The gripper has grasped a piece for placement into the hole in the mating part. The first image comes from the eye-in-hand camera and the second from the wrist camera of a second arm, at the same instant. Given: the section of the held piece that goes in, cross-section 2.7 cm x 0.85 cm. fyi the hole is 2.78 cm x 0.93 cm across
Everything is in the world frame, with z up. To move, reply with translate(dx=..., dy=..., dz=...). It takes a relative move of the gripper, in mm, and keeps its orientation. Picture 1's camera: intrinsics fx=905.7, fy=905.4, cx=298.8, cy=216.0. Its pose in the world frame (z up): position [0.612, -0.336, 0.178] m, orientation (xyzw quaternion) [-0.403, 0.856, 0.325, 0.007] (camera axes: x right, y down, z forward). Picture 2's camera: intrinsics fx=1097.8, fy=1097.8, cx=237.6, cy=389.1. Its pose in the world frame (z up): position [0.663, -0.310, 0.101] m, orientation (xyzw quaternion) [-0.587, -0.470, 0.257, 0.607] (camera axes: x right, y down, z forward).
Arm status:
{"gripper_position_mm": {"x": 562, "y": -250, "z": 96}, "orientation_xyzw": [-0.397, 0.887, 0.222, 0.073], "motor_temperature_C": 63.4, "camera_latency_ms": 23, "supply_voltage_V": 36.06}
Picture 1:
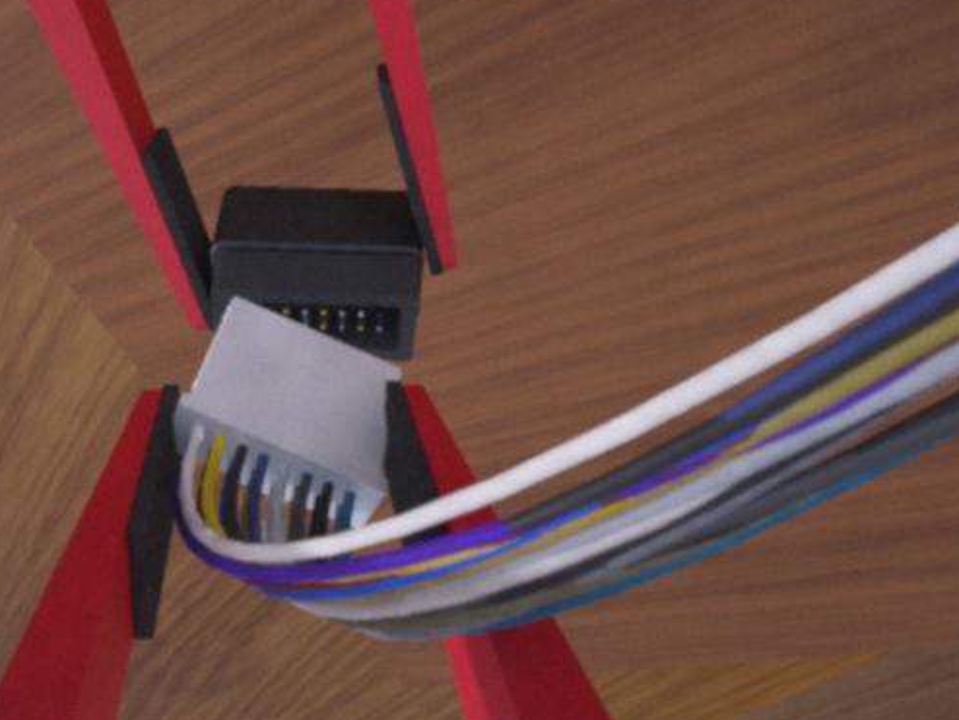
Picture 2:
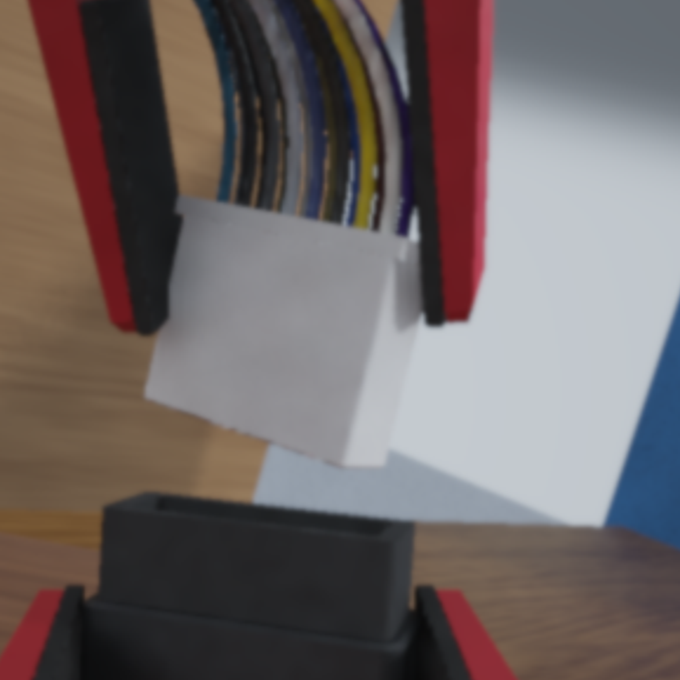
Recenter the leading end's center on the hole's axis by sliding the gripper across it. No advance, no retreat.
translate(dx=-3, dy=2, dz=0)

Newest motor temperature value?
63.4 C
